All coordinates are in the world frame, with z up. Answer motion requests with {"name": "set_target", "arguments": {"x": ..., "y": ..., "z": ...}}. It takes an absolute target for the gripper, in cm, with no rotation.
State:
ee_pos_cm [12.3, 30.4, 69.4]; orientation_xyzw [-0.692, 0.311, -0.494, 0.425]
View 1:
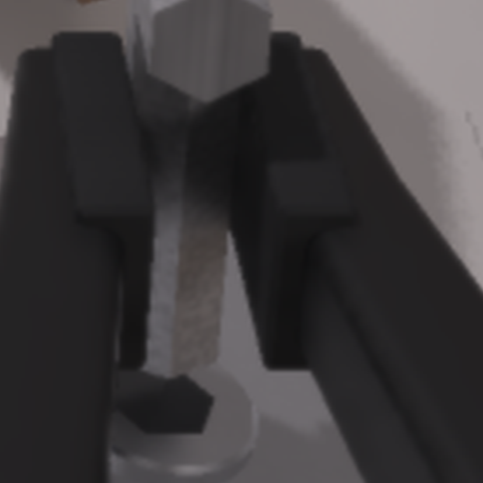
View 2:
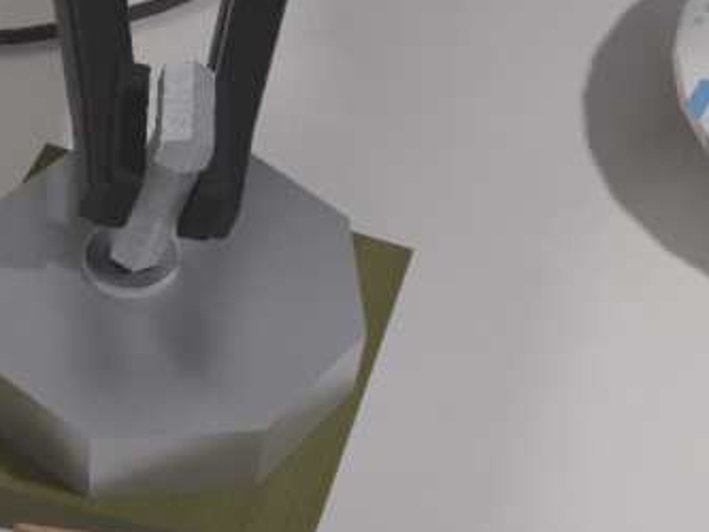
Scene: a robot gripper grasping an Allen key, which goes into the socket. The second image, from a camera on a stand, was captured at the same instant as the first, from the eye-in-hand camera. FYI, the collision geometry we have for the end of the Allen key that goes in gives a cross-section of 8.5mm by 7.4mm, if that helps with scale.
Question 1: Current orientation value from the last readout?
[-0.692, 0.311, -0.494, 0.425]
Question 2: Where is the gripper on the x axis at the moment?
12.3 cm
